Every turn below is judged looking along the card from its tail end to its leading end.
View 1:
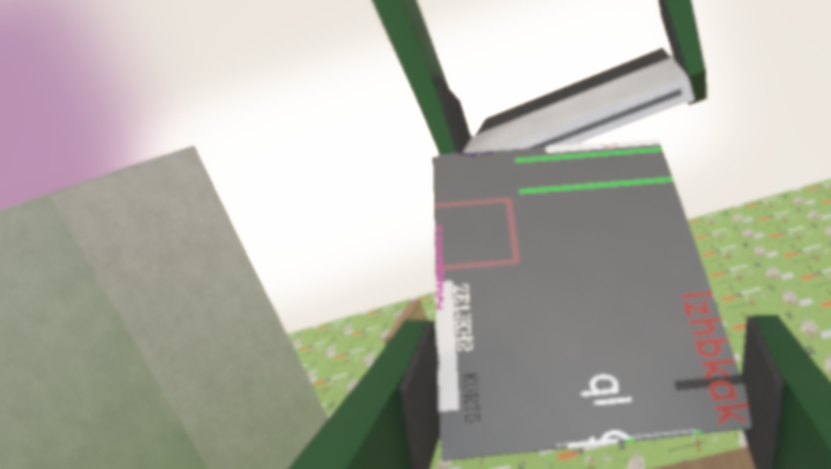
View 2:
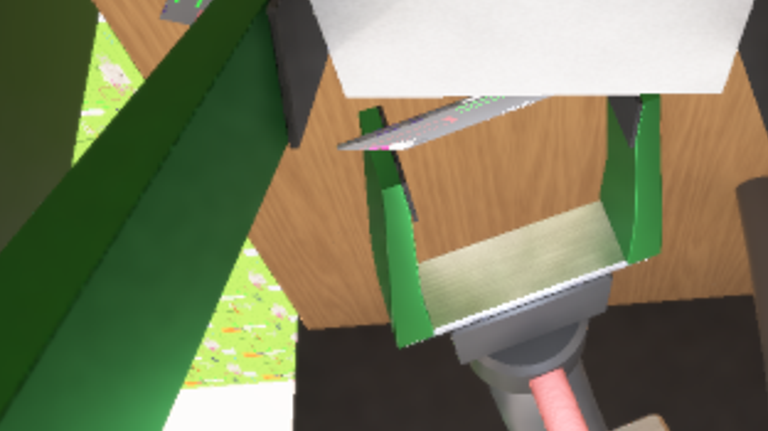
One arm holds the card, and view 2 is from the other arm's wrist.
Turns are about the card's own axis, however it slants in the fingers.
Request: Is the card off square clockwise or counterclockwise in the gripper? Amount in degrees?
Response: 2° clockwise
